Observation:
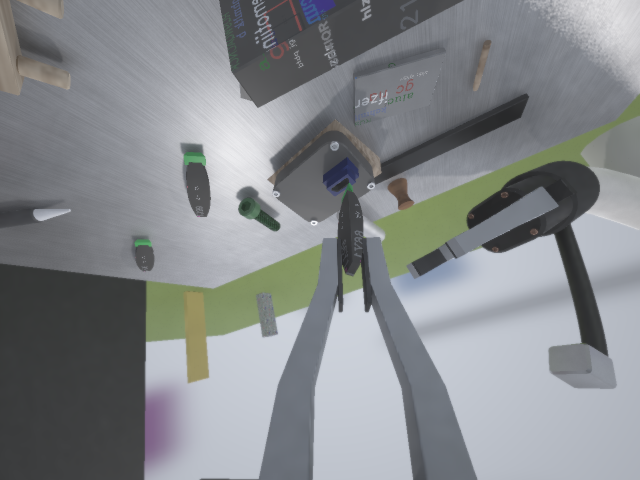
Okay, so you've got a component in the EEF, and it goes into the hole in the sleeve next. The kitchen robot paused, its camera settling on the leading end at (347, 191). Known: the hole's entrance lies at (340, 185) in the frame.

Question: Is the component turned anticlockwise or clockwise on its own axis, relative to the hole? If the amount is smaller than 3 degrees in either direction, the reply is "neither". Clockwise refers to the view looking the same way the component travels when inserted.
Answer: Anticlockwise

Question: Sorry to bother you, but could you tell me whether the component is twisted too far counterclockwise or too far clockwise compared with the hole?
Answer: Counterclockwise

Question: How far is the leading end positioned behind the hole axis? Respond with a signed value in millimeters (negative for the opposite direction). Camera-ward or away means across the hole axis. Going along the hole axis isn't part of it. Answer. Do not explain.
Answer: -3

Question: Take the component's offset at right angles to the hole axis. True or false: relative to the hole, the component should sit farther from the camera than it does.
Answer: True

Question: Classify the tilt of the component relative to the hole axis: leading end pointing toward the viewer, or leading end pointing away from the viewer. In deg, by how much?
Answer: 14 degrees away

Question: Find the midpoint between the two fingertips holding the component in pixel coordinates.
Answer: (350, 244)

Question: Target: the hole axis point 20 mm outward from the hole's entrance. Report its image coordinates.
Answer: (341, 204)

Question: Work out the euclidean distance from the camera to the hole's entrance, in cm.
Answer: 18.9 cm

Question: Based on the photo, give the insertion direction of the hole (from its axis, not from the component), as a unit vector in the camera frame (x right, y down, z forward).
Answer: [0.02, -0.77, 0.64]

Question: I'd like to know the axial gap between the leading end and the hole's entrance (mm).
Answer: 11

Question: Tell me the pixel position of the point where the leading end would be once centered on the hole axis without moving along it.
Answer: (341, 195)

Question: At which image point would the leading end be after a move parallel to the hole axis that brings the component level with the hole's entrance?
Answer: (346, 181)

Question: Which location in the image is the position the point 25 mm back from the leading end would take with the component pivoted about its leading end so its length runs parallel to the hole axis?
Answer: (349, 217)

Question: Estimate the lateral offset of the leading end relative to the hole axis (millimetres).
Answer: 5
